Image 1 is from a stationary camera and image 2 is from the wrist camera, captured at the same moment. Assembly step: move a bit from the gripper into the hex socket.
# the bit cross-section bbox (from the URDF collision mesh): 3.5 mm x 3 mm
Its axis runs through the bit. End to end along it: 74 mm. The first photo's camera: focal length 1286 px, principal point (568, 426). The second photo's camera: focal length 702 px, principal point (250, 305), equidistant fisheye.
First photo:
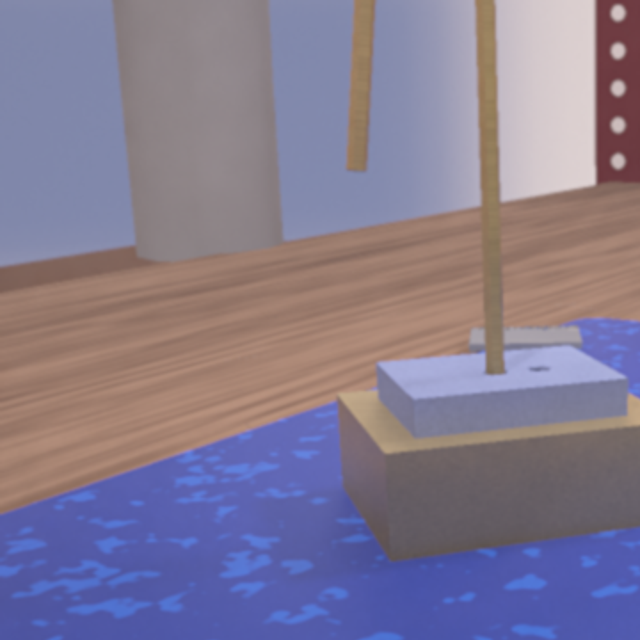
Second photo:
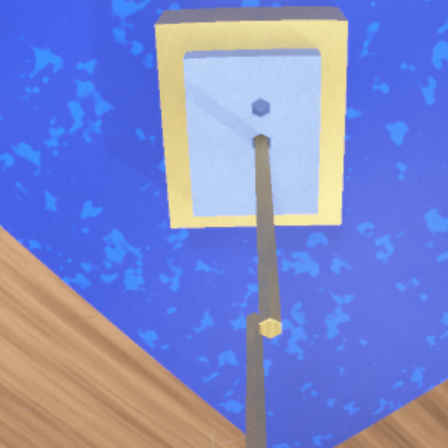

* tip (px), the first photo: (356, 170)
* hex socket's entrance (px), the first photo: (539, 368)
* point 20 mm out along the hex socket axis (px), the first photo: (537, 256)
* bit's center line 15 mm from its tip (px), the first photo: (361, 77)
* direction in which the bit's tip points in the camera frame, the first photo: [-0.09, 0.97, 0.23]
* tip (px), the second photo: (254, 319)
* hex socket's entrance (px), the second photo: (260, 108)
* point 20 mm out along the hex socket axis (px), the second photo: (262, 140)
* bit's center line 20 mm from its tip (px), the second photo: (255, 377)
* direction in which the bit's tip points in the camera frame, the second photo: [0.00, -0.47, 0.88]
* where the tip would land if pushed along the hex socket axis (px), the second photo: (252, 231)
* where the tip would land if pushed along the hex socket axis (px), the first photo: (367, 381)
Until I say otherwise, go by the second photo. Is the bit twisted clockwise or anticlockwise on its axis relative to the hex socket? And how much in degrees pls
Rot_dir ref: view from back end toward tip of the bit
0°
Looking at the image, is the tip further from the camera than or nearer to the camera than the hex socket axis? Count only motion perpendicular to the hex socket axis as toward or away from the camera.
further
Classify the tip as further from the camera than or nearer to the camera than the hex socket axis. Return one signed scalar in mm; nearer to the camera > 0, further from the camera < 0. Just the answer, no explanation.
-30.4
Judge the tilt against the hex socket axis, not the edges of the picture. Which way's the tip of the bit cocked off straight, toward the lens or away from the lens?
Away
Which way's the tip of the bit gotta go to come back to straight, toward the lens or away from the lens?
Toward
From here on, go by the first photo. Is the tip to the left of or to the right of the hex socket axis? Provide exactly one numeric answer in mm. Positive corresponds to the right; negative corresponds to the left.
-30.0
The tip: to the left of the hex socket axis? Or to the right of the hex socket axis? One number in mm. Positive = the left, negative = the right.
30.0
